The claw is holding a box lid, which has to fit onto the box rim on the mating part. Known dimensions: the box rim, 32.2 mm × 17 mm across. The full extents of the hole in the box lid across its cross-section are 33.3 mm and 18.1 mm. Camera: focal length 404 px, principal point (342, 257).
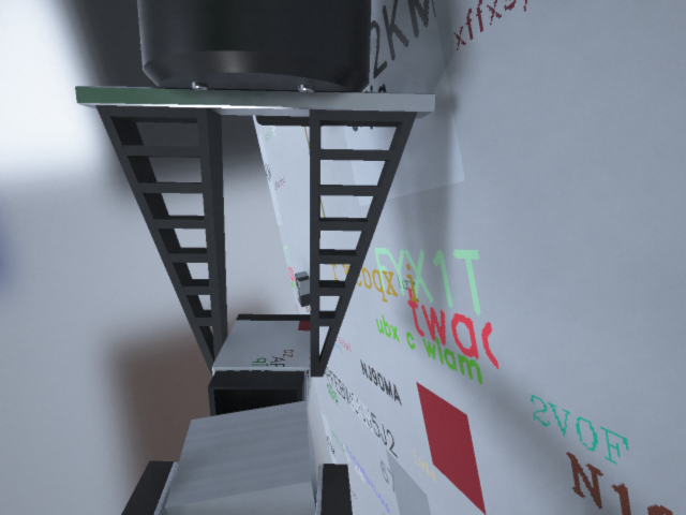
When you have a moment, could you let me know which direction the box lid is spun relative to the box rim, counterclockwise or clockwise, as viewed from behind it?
Counterclockwise

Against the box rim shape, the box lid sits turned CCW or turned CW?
CCW

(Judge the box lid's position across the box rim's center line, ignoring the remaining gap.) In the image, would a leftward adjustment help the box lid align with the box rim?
Yes

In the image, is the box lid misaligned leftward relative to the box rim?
No

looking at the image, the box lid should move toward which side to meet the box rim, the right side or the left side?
the left side

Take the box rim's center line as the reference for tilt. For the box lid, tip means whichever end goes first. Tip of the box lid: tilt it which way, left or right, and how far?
7.0° to the right

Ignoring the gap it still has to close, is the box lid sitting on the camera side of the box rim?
No

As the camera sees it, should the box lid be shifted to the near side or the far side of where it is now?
the near side

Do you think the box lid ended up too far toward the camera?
No

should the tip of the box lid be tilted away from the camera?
yes

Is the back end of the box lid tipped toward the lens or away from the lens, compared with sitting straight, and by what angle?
Away from the lens, 2.1°

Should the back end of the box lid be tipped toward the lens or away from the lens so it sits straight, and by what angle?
Toward the lens, 2.1°

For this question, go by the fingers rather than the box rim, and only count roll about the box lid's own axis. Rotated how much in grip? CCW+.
+6.6°

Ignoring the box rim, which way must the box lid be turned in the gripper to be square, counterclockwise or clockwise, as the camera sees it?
It must be turned clockwise in the gripper.

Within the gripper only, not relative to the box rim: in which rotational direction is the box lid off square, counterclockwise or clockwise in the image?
Counterclockwise
